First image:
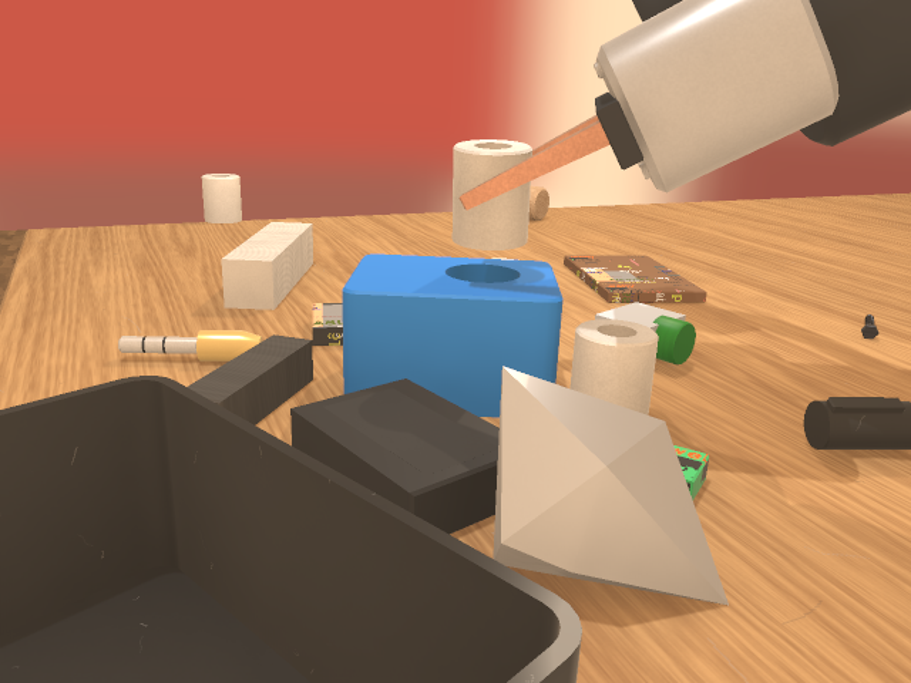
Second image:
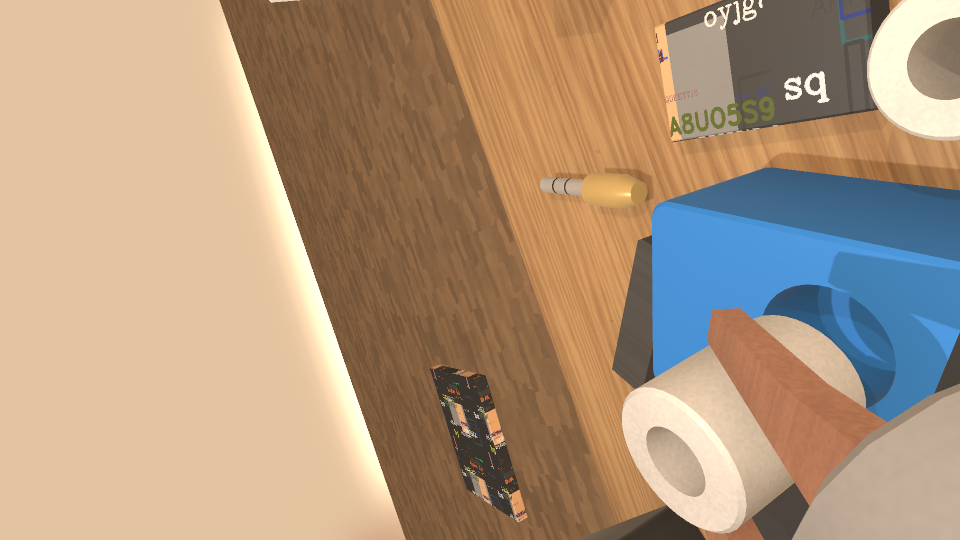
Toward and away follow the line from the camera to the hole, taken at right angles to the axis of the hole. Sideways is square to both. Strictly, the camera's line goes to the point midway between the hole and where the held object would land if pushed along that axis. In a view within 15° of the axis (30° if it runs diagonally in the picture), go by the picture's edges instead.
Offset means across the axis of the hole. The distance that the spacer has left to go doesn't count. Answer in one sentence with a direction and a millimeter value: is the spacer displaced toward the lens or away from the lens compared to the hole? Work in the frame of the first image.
It is displaced 1 mm toward the lens.
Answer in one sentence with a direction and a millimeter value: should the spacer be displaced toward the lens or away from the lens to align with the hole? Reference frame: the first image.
It should be displaced 1 mm away from the lens.
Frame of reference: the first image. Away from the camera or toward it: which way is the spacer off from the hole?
toward
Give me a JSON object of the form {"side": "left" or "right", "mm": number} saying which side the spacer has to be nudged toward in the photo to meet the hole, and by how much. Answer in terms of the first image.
{"side": "left", "mm": 2}
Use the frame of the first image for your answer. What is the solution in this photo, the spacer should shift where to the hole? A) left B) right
A
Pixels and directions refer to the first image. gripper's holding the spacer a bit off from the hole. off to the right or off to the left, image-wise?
to the right
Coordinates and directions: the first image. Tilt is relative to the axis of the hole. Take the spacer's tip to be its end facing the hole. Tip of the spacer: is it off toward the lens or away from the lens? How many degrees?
Away from the lens, 4.7°
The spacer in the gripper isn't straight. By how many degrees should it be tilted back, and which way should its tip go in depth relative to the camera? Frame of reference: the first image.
4.7°, tip toward the camera
